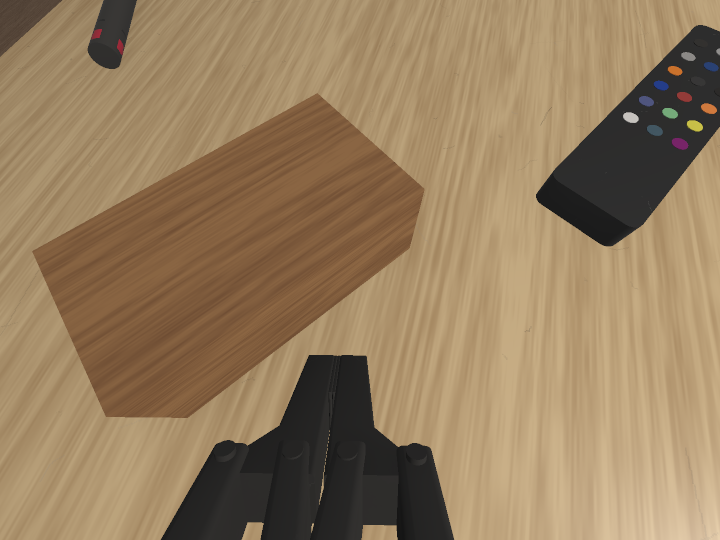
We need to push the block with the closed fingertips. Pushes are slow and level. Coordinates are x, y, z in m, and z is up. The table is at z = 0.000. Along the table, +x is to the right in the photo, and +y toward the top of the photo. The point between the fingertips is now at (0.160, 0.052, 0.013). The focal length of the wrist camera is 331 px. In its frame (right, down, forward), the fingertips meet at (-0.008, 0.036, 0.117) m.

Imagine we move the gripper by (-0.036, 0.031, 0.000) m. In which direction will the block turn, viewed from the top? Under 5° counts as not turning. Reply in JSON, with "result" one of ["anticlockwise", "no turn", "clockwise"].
{"result": "clockwise"}

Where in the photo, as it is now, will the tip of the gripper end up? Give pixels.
(249, 290)

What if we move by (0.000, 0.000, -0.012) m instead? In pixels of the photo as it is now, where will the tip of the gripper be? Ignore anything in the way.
(340, 377)

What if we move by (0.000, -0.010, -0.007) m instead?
(338, 405)
